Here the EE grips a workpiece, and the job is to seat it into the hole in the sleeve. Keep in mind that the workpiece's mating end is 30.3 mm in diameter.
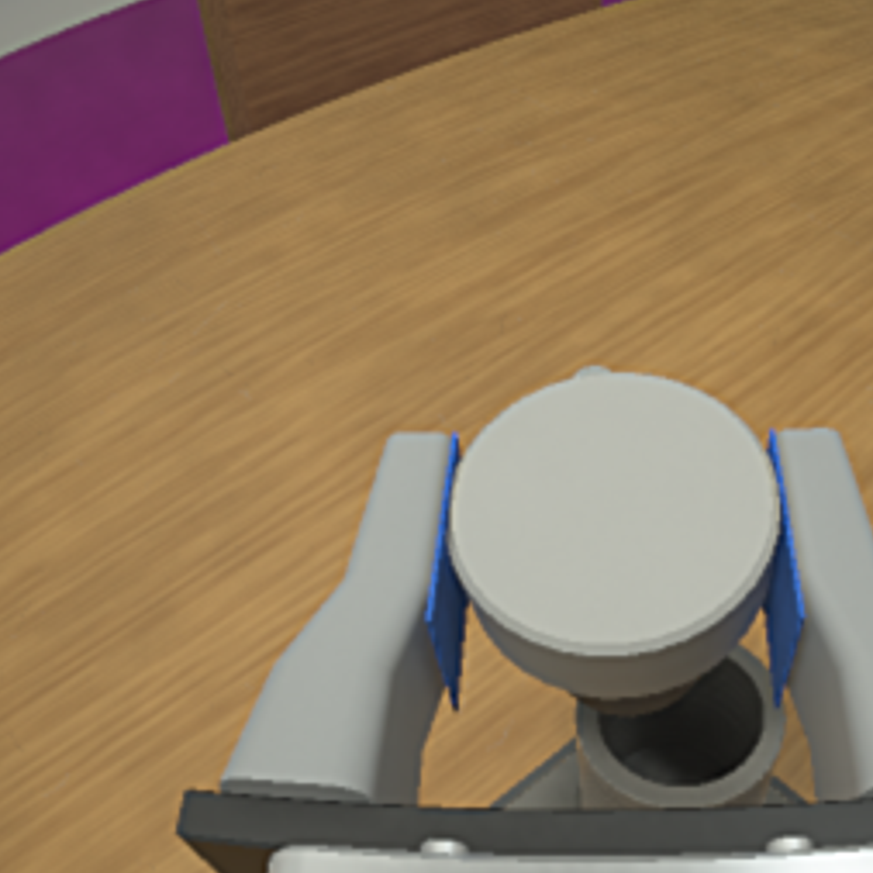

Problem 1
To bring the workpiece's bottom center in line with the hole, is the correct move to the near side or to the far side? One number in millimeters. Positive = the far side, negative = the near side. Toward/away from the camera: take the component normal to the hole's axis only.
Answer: -1.1
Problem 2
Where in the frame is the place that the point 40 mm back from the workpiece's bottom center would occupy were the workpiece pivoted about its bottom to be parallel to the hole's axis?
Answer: (629,467)
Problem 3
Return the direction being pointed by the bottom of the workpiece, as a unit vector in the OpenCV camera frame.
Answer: [0.08, 0.59, 0.80]
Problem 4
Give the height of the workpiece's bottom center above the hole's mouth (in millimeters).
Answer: 21.2 mm
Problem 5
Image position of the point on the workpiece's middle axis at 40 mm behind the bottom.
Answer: (611,508)
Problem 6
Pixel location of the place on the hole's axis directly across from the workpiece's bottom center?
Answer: (687,647)
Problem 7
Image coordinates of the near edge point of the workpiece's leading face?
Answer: (623,715)
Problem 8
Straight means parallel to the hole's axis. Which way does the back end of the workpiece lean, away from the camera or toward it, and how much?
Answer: Toward the camera, 9.8 degrees.
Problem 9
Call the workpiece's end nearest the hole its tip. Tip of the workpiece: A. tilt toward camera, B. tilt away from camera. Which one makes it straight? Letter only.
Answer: A
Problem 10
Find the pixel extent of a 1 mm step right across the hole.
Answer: 5.5
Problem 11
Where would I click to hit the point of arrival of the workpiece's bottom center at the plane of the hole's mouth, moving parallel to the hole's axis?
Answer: (627,704)
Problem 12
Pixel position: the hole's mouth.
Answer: (681,711)
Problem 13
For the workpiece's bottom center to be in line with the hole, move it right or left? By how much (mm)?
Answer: Right, 9.8 mm
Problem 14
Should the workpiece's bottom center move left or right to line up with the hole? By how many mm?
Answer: Right, 9.8 mm
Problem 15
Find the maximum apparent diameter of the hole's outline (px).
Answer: 168 px
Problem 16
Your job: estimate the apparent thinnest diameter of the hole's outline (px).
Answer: 144 px
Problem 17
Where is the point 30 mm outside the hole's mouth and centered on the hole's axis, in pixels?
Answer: (690,616)
